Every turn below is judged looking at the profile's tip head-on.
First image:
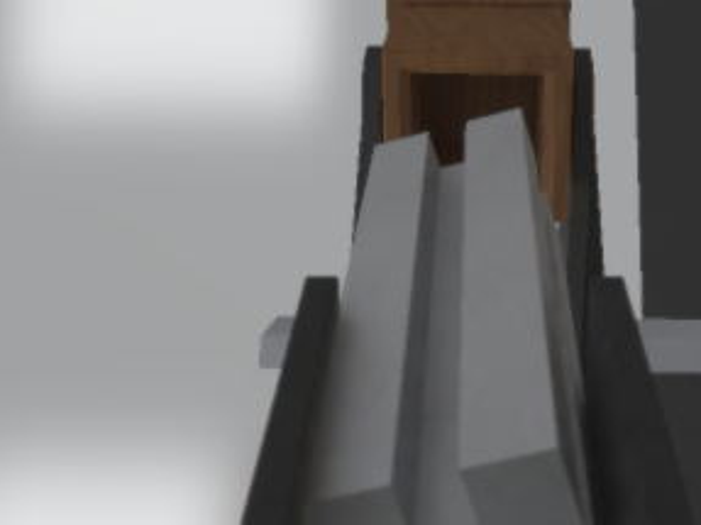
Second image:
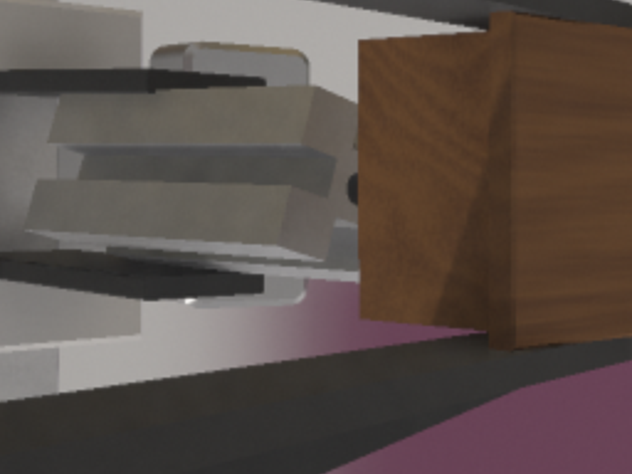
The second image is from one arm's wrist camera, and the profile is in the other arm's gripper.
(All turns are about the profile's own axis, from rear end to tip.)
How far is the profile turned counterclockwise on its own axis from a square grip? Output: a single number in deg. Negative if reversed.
-17
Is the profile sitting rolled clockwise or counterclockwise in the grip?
Clockwise
